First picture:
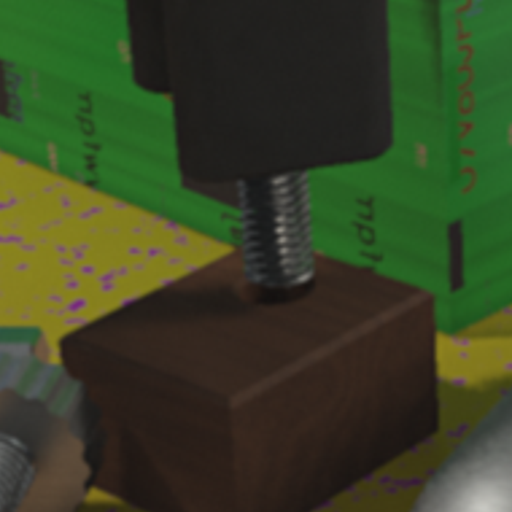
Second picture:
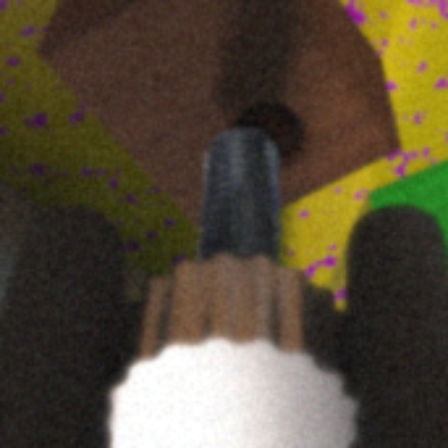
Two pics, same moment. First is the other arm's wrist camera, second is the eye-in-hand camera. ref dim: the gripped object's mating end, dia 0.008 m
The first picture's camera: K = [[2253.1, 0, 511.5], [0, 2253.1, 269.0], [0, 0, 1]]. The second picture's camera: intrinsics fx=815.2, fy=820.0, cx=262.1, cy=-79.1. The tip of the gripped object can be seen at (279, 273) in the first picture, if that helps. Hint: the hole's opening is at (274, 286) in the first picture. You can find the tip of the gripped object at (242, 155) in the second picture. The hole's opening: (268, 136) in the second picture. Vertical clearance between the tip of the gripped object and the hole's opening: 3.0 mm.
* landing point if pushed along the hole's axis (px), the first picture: (281, 297)
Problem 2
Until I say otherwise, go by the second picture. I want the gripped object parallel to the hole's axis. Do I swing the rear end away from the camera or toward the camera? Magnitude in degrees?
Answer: 0 deg
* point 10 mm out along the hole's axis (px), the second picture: (269, 202)
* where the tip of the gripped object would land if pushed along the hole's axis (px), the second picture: (242, 136)
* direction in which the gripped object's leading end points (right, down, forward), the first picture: [0.02, 0.90, 0.44]
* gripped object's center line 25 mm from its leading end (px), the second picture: (234, 367)
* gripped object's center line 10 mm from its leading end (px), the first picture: (273, 192)
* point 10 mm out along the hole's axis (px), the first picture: (268, 206)
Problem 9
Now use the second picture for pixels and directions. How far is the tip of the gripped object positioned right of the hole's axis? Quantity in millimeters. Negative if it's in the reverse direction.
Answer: -3
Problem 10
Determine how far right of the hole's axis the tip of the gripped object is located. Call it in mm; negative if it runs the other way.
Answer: -3
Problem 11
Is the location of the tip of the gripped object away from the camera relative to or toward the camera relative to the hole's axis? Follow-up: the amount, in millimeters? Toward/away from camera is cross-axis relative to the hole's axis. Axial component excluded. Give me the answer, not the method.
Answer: 0 mm
